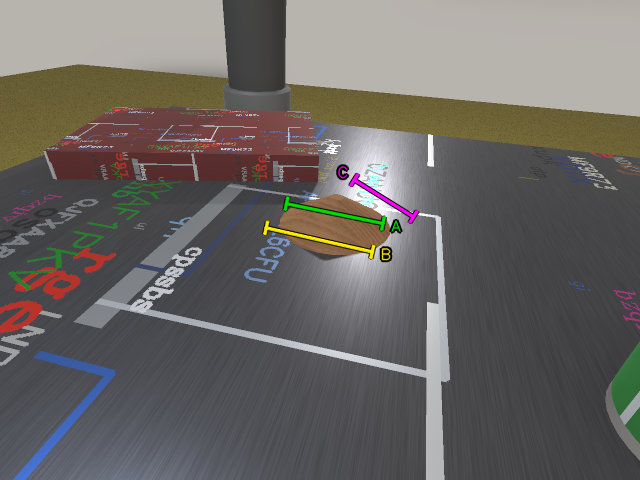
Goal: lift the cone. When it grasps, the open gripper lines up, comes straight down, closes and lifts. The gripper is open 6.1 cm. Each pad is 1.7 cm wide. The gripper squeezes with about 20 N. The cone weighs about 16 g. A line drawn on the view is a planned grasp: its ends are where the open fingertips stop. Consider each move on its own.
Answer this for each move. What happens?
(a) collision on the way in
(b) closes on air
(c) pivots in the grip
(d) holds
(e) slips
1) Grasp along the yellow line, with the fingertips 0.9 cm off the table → b
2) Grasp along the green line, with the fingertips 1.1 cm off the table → e
